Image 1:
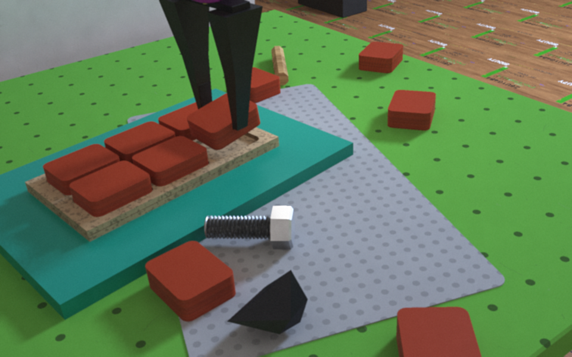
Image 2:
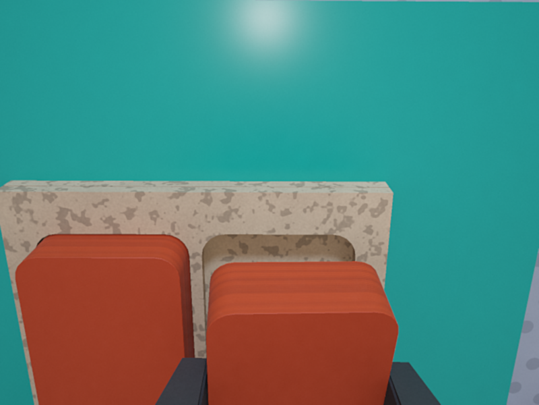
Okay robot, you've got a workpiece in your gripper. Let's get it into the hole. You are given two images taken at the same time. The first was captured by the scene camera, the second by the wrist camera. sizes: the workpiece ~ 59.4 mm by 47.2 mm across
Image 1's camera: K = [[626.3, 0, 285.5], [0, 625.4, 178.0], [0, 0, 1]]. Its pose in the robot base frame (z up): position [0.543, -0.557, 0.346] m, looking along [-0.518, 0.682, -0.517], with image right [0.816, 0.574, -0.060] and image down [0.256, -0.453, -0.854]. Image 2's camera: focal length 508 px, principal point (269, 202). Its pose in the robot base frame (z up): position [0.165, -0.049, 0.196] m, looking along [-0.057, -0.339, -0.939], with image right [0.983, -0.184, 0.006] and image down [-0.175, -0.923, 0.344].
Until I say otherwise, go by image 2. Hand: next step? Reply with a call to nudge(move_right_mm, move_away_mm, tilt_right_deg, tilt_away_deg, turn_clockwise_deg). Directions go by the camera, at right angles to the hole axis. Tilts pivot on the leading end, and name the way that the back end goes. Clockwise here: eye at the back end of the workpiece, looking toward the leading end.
nudge(-3.5, 1.8, -3, -9, -1)
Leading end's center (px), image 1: (225, 128)
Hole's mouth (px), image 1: (224, 142)
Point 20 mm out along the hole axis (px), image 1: (221, 124)
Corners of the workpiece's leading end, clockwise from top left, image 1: (188, 134), (233, 107), (263, 122), (217, 152)
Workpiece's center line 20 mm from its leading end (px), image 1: (222, 112)
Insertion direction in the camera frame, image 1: [0.06, 0.85, 0.52]
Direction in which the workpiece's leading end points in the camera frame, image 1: [0.13, 0.76, 0.63]
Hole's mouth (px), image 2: (277, 318)
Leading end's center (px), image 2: (290, 342)
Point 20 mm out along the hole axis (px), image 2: (279, 356)
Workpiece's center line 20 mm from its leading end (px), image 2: (297, 397)
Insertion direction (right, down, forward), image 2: [-0.01, -0.34, 0.94]
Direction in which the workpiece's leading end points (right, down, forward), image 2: [-0.06, -0.49, 0.87]
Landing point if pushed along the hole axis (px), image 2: (288, 313)
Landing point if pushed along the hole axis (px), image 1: (227, 142)
